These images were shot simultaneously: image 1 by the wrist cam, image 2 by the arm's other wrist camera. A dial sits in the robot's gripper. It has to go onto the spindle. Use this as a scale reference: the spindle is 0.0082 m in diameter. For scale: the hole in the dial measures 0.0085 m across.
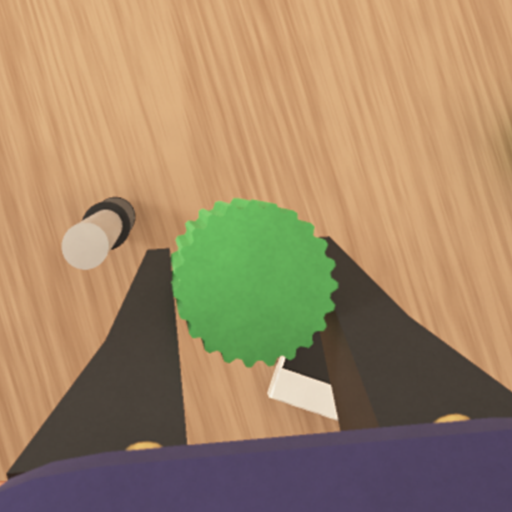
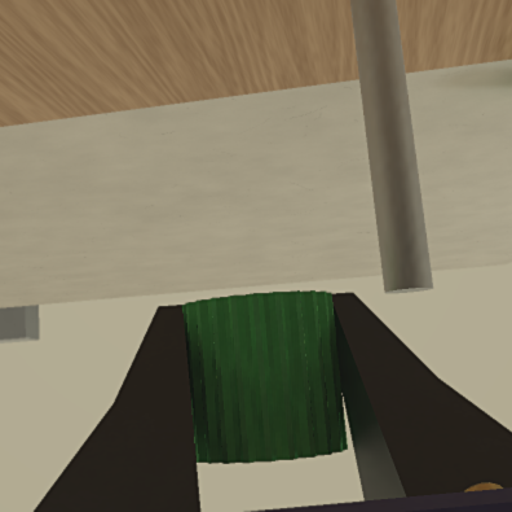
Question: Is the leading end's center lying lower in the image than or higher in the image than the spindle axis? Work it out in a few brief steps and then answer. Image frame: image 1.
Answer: Leading end at (238, 266), spindle at (85, 246)
Gap along the axis ≈ 0.1 mm
Pushed straight on, it lands at (238, 266)
Its miss has a component of 21.5 px down in the image
Scale that way ≈ 5.69 px/mm
Offset = 21.5 / 5.69 = 3.8 mm
Final answer: lower
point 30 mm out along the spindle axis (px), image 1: (66, 263)
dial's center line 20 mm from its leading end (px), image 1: (252, 280)
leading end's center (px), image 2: (256, 299)
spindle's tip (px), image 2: (409, 290)
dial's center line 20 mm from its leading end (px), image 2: (267, 427)
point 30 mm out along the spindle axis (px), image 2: (431, 474)
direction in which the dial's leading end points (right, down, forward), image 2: [-0.08, -0.97, 0.22]
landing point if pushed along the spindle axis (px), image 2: (256, 298)

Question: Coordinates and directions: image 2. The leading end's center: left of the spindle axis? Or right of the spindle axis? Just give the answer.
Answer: left

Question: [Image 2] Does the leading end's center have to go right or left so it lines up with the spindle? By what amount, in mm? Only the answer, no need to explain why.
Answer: right, 25.2 mm
